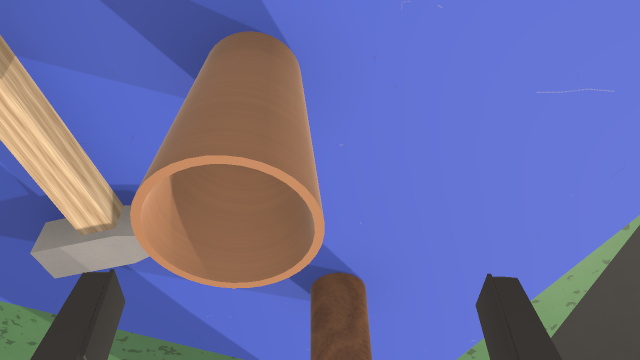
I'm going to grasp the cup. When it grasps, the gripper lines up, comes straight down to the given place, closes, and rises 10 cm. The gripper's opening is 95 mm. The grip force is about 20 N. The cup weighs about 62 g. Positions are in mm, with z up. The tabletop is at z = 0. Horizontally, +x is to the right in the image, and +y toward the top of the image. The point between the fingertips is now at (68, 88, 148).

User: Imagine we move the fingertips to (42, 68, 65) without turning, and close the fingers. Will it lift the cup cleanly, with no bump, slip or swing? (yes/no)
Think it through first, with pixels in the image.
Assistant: Open fingertips: (123, 148) and (359, 152)
Their height above the table: 65 mm
Way in: clear.
The fingers overlap it by 40 mm from their tips.
Width at the pads: 65 mm
Once gripped, the pads press on it head-on.
Weight: about 62 g
Center of mass: (243, 137), 4 mm horizontally from the middle of where it's gripped
The pads can hold that.
Answer: yes
